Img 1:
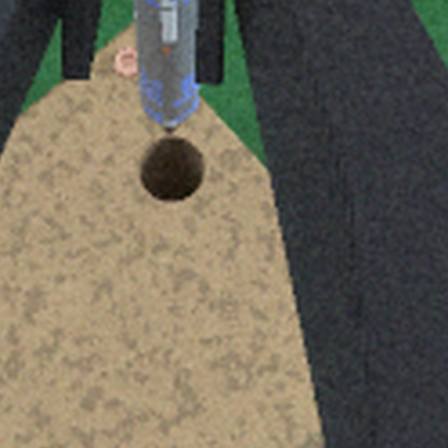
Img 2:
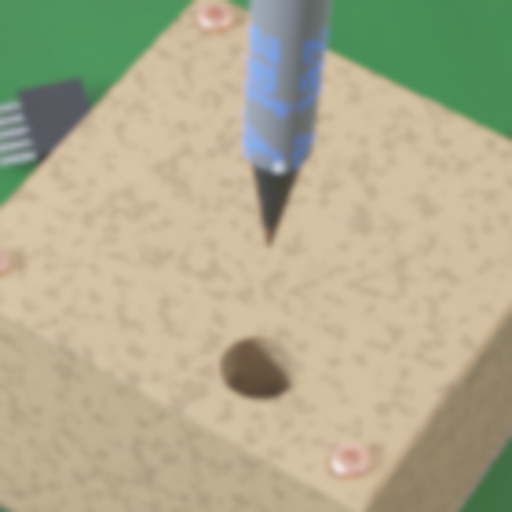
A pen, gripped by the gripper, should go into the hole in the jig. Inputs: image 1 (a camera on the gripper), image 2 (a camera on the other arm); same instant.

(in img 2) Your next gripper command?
It's lined up and straight, so push it straight in.
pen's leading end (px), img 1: x=170, y=131
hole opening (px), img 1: x=171, y=169
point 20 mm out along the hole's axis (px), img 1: x=170, y=134
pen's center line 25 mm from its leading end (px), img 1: x=169, y=80
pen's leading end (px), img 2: x=268, y=245
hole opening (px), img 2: x=259, y=368
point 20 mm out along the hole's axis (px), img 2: x=268, y=271
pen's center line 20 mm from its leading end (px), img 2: x=279, y=127
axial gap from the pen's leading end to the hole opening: 24 mm
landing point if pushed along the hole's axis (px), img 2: x=257, y=363
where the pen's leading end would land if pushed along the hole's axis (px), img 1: x=171, y=174
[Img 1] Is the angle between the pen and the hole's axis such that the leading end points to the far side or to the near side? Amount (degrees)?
0 deg
